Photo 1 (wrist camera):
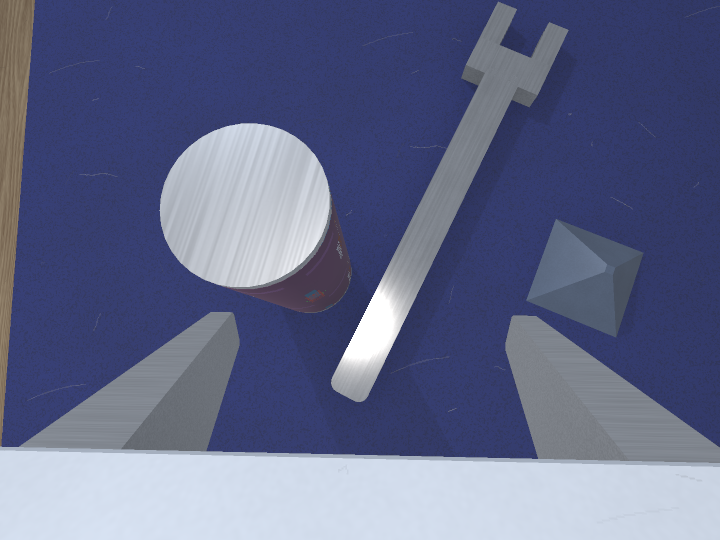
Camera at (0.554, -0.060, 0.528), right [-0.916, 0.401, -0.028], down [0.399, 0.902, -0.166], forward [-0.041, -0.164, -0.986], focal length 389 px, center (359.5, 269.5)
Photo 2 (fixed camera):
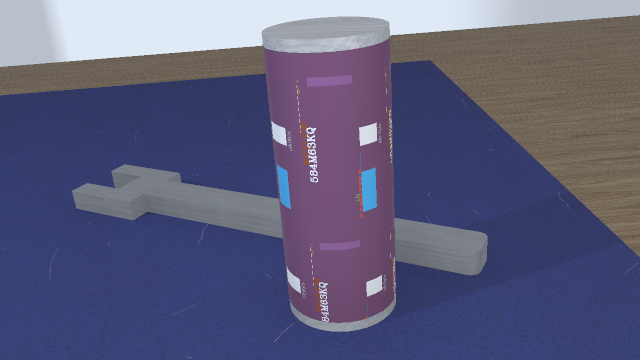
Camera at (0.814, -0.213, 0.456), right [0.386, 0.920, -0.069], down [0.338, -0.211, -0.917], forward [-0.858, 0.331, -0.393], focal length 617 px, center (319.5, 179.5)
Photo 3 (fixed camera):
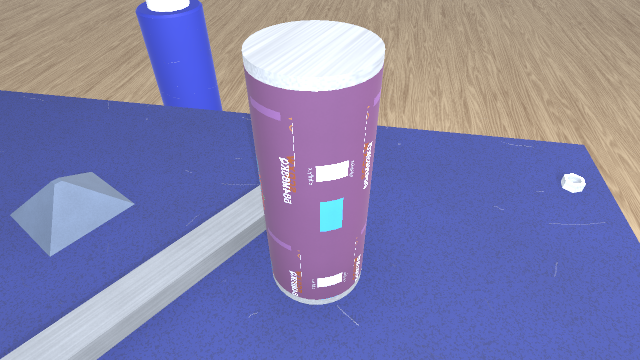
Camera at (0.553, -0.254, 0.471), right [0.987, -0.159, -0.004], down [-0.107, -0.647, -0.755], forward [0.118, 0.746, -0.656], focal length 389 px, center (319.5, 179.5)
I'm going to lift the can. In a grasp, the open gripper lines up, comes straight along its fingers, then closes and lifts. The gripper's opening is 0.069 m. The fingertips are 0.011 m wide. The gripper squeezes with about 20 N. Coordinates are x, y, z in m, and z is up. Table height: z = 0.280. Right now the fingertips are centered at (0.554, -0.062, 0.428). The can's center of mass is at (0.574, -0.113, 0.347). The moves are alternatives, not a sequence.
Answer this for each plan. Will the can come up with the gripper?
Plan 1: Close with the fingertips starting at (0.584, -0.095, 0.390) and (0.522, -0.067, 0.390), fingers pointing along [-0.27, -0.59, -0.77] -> No
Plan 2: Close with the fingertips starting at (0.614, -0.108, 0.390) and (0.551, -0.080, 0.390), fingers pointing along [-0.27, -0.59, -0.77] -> No
